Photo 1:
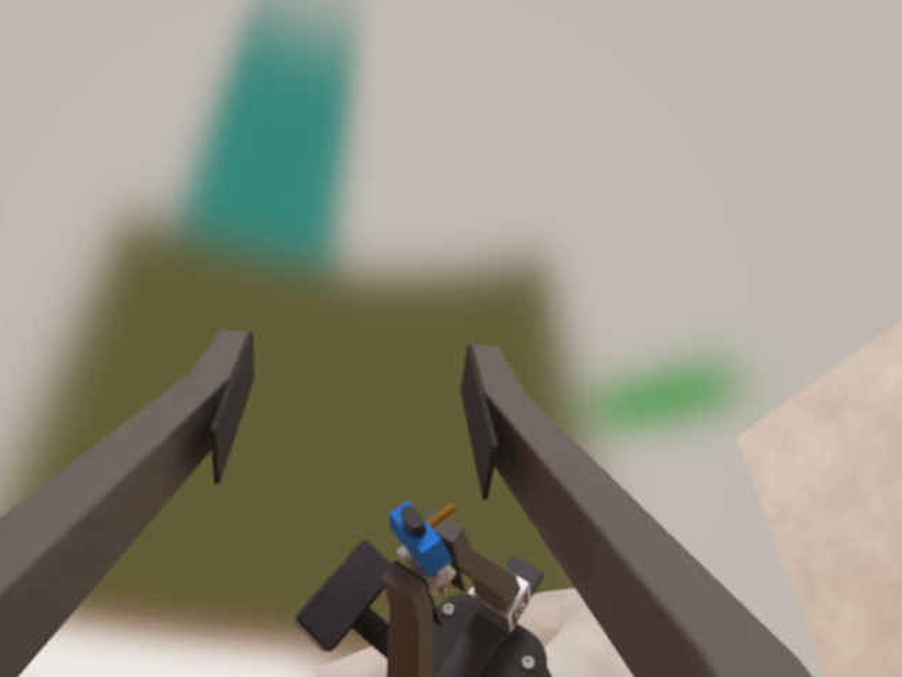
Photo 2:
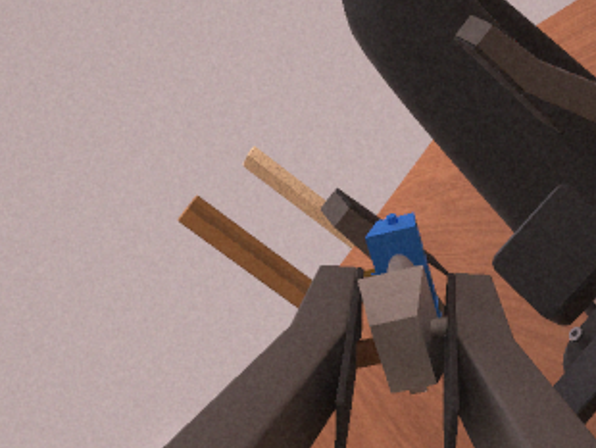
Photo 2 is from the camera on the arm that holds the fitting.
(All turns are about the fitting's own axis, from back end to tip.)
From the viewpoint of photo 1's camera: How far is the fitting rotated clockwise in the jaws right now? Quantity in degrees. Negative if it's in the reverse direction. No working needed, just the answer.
17.8
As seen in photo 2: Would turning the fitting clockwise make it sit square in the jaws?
yes
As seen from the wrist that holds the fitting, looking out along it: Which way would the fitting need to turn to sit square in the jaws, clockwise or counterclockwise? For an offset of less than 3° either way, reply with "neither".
clockwise
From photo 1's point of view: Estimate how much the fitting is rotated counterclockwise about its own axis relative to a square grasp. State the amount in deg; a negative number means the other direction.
-17.8
